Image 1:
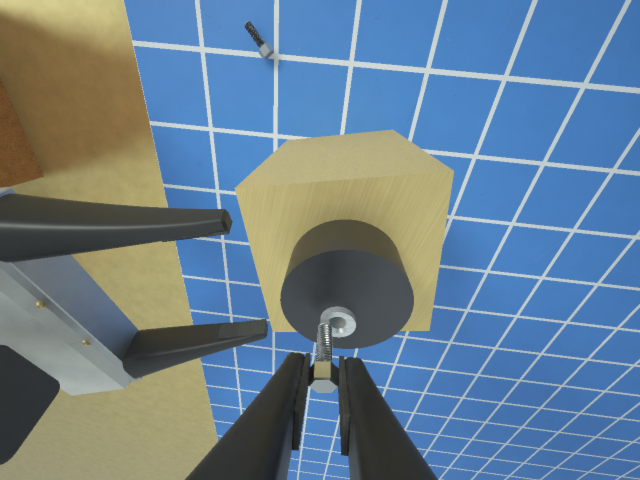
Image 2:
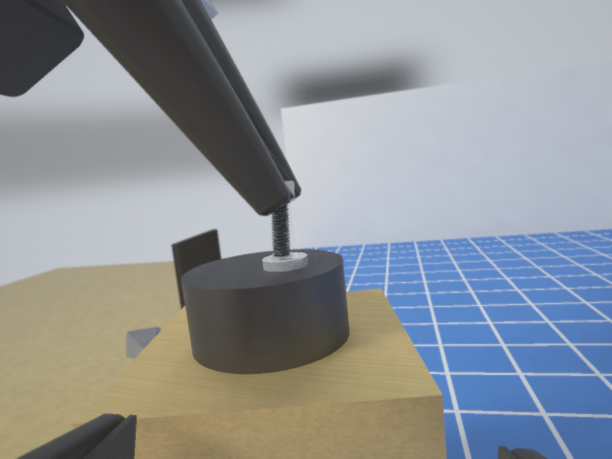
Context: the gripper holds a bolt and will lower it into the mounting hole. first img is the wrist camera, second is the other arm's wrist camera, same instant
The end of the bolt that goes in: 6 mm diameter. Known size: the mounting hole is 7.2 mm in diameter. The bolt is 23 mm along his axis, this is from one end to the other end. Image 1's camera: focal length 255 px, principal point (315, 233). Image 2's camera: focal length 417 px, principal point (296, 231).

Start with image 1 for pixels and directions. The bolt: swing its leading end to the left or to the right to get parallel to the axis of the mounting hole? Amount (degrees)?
1° right
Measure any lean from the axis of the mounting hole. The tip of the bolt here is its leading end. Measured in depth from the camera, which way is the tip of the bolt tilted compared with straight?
Toward the camera
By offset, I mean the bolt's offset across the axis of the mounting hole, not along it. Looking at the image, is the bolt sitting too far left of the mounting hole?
Yes
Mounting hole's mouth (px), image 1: (337, 325)
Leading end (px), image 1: (325, 327)
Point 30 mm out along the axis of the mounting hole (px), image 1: (337, 402)
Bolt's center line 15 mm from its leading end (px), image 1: (324, 362)
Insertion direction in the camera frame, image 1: [0.08, -0.48, 0.87]
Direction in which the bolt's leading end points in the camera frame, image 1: [0.06, -0.54, 0.84]
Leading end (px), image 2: (281, 256)
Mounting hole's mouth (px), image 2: (284, 257)
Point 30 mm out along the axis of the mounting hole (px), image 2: (274, 164)
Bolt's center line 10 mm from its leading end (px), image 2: (280, 224)
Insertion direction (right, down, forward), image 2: [0.11, 0.98, 0.14]
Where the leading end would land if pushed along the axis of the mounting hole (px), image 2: (282, 260)
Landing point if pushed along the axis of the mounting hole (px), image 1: (325, 324)
